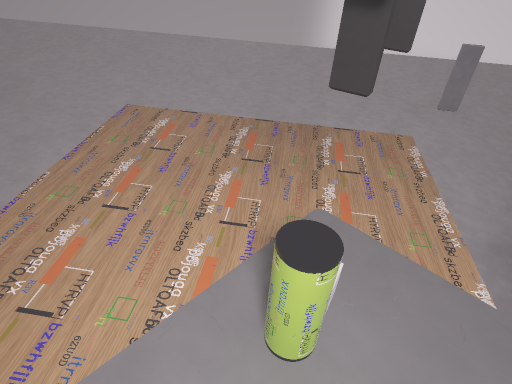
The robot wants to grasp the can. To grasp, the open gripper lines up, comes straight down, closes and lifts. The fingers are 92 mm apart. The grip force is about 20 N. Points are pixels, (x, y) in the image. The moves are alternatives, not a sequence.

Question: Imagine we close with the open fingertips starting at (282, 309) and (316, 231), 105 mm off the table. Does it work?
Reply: Yes.

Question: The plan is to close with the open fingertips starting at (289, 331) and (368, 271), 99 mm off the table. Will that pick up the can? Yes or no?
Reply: No

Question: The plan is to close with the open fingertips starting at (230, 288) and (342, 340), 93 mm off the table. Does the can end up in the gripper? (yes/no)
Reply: no

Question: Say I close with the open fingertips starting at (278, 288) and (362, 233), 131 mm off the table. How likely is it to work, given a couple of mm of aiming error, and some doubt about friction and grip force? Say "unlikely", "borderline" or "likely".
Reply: borderline

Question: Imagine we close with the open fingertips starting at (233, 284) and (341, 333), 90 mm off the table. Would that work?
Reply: No

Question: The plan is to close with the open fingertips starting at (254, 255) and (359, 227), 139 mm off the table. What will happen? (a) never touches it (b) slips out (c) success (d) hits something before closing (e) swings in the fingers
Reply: a
